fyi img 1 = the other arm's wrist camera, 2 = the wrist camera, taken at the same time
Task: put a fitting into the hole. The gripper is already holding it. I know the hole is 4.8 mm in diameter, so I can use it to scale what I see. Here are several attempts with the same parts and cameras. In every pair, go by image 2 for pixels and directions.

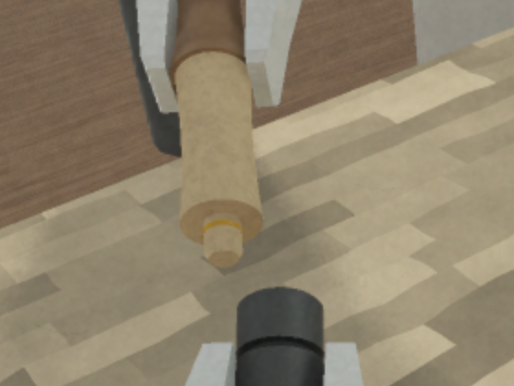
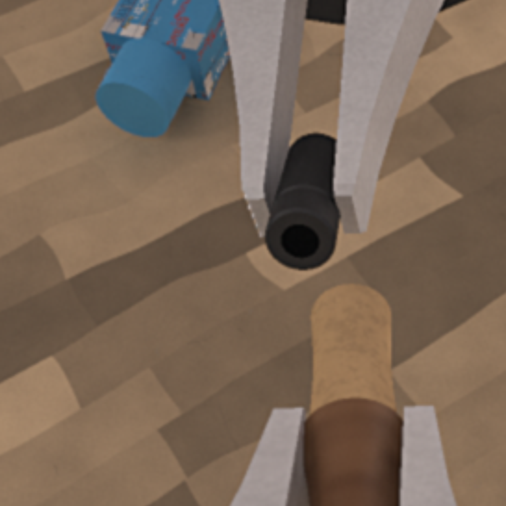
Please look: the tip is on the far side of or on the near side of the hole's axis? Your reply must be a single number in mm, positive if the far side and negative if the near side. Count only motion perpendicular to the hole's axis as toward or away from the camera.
+1.4

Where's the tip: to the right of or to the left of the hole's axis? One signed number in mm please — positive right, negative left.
+7.1

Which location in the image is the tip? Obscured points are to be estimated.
(350, 296)

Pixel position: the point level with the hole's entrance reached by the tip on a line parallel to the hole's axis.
(355, 261)

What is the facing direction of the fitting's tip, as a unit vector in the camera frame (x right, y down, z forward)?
[-0.10, -0.58, 0.81]

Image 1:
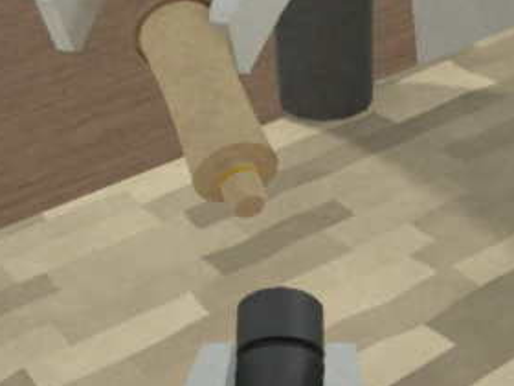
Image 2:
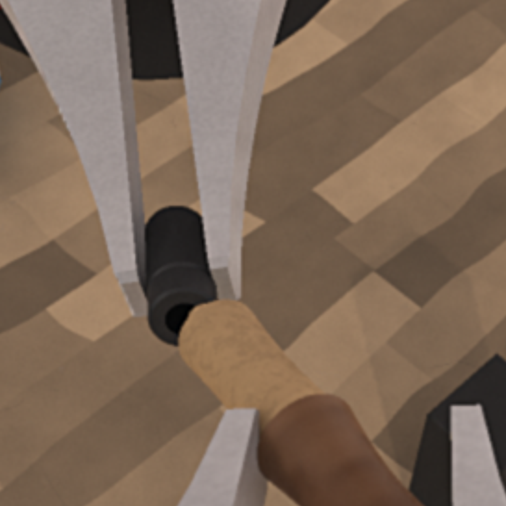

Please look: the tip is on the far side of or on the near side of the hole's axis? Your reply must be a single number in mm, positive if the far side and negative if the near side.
-5.7

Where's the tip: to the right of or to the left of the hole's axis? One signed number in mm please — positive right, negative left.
+2.1

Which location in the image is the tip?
(202, 317)

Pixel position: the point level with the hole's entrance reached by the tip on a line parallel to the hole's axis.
(197, 278)

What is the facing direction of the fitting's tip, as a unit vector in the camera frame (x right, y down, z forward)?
[-0.56, -0.48, 0.68]

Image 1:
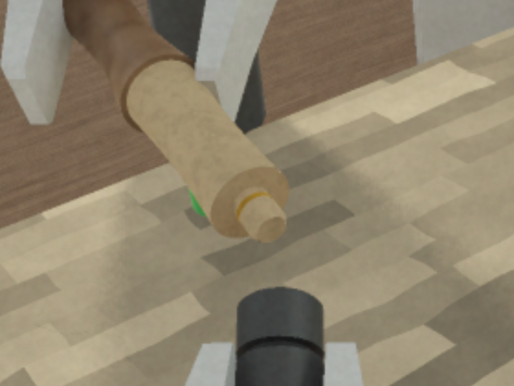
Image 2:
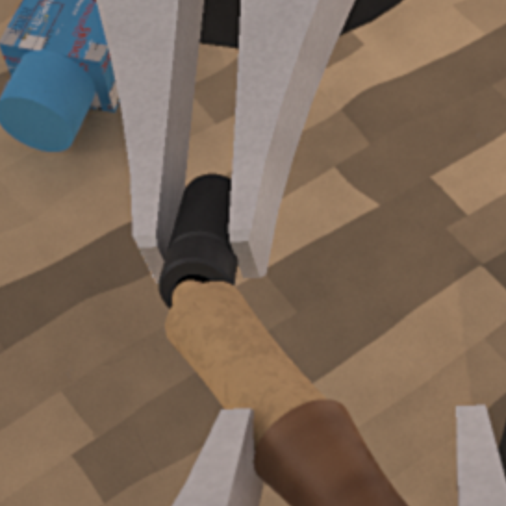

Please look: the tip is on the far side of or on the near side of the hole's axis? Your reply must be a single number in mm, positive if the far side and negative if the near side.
-3.9

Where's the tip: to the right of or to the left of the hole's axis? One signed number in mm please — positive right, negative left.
-0.9

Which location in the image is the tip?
(186, 293)

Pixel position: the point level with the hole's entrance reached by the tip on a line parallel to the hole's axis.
(194, 262)

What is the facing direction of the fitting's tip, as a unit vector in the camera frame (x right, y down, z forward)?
[-0.58, -0.58, 0.56]

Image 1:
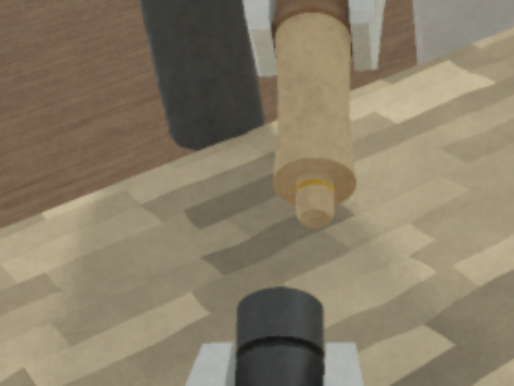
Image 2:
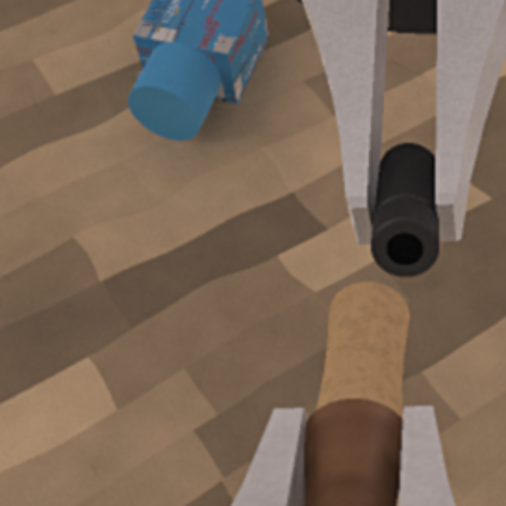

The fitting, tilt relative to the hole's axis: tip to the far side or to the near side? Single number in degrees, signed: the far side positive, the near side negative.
-1

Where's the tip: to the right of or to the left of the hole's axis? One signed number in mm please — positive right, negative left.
-3.7

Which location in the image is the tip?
(371, 293)

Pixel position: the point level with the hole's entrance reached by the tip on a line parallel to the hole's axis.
(375, 248)

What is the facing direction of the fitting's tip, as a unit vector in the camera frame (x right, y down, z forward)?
[-0.02, -0.59, 0.81]

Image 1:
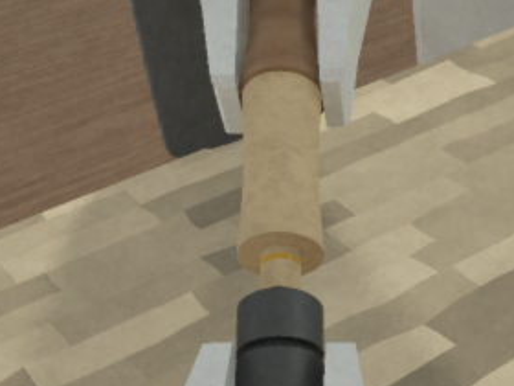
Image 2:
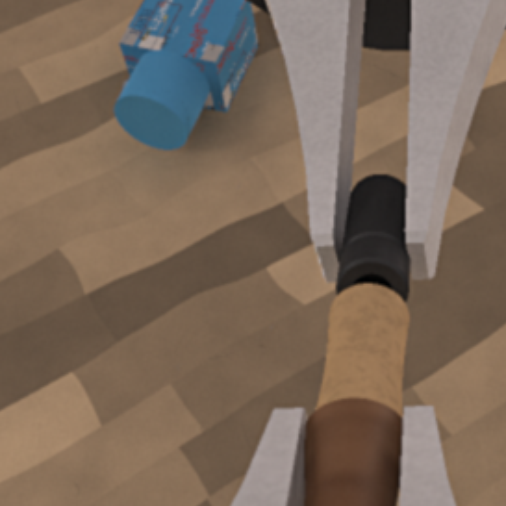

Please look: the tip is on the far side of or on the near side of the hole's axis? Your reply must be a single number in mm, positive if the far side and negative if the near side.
-0.1

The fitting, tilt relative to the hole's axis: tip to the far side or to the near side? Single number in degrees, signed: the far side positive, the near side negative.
0

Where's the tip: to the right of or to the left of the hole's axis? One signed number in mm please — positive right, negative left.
0.0

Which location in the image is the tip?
(371, 296)

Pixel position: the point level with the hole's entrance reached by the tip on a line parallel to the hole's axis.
(372, 289)

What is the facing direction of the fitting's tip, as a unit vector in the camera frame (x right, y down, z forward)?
[-0.02, -0.58, 0.82]

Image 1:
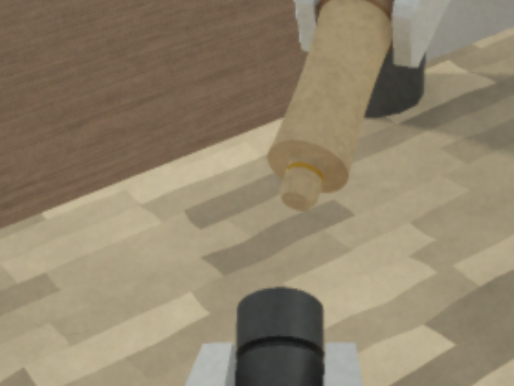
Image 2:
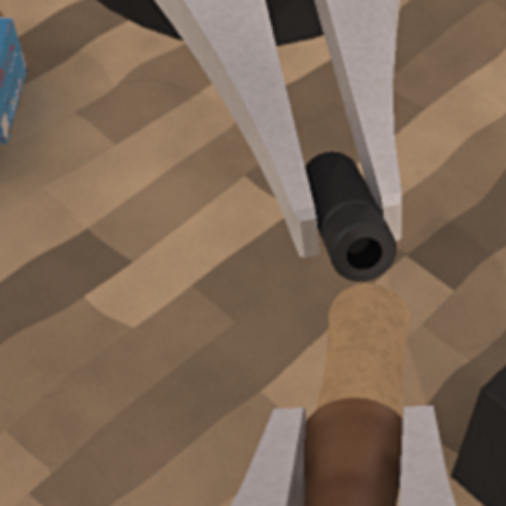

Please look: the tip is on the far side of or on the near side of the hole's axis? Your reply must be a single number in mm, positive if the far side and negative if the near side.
-1.7

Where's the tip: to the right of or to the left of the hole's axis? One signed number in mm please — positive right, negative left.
-1.4

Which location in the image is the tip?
(371, 296)

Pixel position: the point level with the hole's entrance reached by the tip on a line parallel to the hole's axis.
(350, 247)

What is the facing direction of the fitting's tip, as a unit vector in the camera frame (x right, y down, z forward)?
[-0.02, -0.58, 0.82]
